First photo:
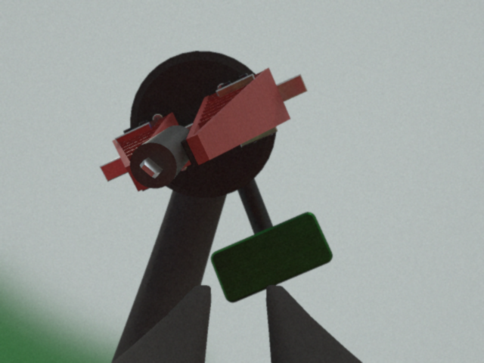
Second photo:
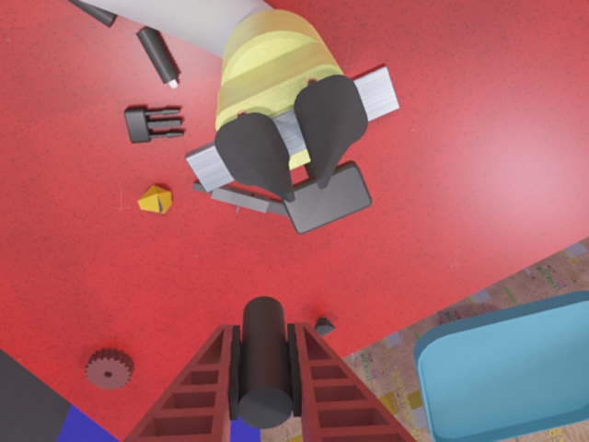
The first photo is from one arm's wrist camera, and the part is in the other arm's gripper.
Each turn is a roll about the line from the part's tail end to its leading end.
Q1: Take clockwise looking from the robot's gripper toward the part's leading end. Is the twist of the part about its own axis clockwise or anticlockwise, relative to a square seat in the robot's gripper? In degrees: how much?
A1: Clockwise, 24 degrees

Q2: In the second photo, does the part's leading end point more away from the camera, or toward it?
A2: Away

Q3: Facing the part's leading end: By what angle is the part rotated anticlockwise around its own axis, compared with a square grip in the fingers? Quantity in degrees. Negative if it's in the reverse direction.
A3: 24
